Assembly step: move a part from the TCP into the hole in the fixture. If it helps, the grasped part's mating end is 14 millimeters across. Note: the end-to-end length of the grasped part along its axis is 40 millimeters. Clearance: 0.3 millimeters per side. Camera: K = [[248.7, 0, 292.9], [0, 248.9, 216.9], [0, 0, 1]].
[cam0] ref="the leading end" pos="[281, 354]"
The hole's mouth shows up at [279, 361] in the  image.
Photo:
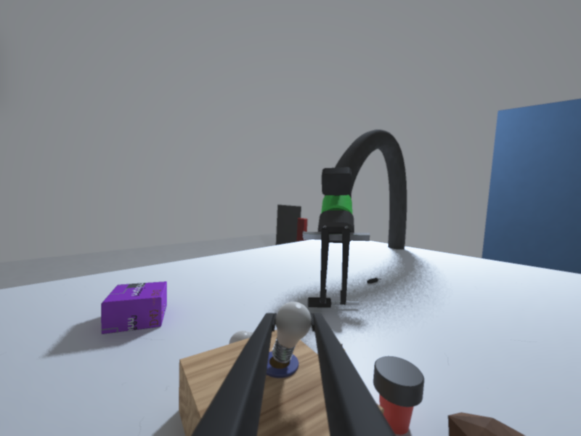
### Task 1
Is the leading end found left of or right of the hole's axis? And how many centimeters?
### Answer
Right, 0.11 cm
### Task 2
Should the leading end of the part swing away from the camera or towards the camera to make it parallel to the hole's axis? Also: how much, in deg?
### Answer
Towards, 13°
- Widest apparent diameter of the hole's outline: 21 px
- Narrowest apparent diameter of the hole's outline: 14 px
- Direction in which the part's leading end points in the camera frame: [-0.28, 0.92, 0.29]
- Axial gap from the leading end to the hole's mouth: 0.56 cm
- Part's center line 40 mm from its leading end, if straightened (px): [284, 297]
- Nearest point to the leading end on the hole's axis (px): [279, 353]
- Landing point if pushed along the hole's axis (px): [281, 362]
